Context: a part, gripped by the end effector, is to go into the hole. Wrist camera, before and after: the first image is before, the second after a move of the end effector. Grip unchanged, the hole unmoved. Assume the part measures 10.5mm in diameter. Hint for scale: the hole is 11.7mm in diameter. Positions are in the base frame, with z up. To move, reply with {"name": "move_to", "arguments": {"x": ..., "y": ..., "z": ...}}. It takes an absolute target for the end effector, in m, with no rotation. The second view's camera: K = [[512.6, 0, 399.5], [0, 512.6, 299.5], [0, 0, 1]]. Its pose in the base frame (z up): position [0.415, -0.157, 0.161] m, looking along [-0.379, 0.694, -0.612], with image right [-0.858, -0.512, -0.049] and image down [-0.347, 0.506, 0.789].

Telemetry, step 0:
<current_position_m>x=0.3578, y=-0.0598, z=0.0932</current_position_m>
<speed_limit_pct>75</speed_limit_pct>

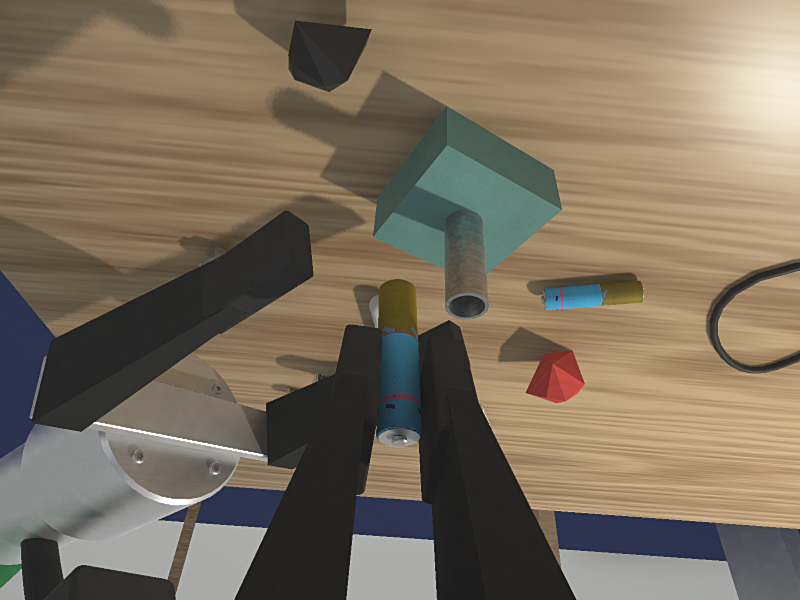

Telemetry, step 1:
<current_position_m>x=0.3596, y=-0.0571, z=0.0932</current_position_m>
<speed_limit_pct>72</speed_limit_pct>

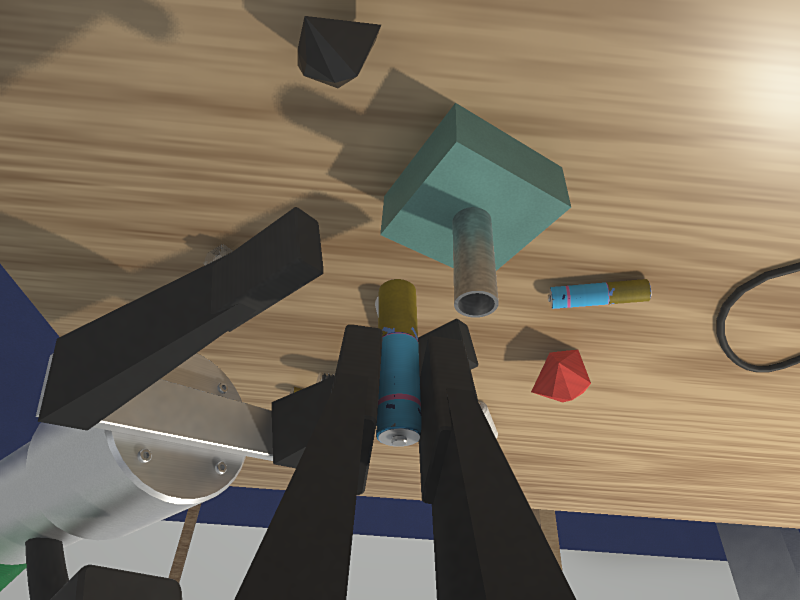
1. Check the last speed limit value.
72%
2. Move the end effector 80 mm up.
{"name": "move_to", "arguments": {"x": 0.3596, "y": -0.0571, "z": 0.1732}}
